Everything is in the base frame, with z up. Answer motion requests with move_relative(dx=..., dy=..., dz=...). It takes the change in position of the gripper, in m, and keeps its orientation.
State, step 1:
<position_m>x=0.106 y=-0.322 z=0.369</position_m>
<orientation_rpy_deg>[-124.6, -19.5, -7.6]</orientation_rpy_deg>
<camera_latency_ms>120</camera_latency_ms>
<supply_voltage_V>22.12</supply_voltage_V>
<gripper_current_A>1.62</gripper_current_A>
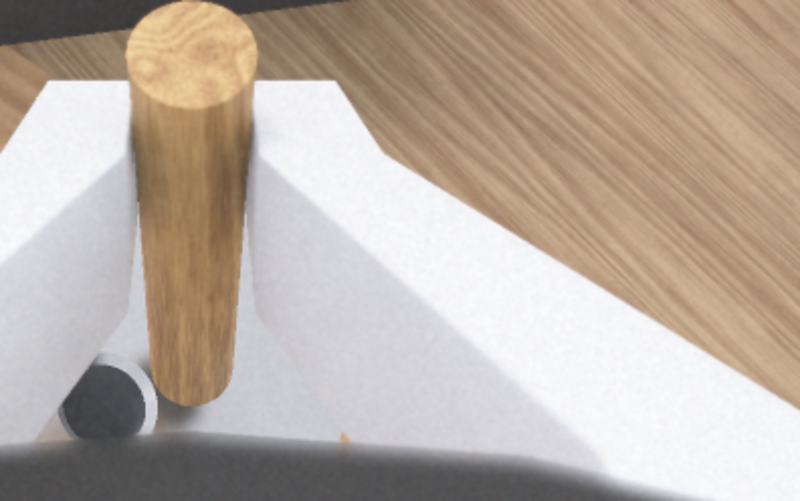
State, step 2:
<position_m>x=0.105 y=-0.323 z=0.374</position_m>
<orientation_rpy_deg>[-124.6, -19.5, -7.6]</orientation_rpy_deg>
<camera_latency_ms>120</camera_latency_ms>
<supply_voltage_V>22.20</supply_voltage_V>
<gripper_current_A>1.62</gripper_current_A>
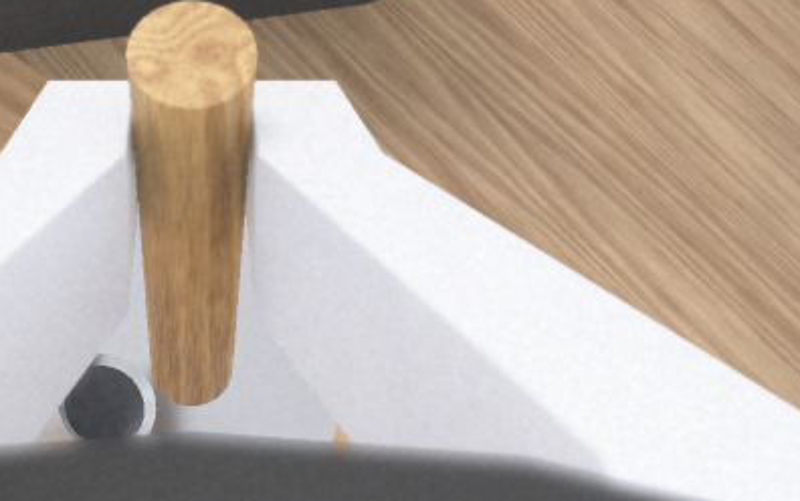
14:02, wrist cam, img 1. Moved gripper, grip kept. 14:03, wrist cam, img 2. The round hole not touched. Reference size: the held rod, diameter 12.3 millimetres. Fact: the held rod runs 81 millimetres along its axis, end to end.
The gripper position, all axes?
x=0.105 y=-0.323 z=0.374
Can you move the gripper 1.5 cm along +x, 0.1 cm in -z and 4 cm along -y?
move_relative(dx=0.015, dy=-0.040, dz=-0.001)
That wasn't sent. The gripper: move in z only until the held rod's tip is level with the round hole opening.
move_relative(dx=0.000, dy=0.000, dz=-0.010)
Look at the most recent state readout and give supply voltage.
22.20 V
